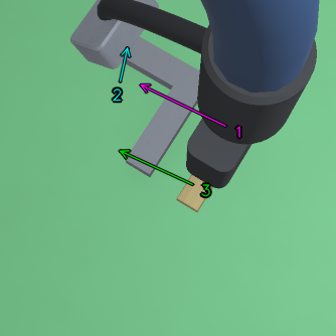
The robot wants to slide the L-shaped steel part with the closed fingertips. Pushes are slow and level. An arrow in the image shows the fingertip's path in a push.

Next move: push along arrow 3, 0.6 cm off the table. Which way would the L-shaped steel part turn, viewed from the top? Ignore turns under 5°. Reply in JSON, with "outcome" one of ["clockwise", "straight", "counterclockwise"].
{"outcome": "clockwise"}

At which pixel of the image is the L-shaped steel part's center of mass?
[159, 94]

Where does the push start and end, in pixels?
From [192, 184] to [120, 151]
